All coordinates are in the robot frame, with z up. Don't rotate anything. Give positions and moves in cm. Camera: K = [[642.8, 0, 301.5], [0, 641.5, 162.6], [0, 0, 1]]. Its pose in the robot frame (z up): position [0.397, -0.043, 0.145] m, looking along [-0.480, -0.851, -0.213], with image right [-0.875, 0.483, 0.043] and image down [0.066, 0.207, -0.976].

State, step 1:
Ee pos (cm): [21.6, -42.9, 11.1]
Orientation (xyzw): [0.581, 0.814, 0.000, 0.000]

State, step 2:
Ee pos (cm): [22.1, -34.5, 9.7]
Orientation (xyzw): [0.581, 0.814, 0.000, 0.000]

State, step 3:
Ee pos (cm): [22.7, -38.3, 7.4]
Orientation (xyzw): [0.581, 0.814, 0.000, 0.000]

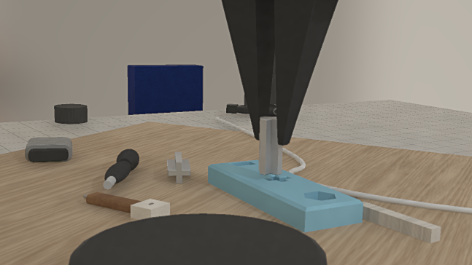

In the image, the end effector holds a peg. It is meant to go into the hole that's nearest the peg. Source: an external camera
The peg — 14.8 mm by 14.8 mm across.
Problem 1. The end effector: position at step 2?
[22.1, -34.5, 9.7]
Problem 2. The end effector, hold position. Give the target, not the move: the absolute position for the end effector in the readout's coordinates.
[22.7, -38.3, 7.4]
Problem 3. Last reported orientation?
[0.581, 0.814, 0.000, 0.000]
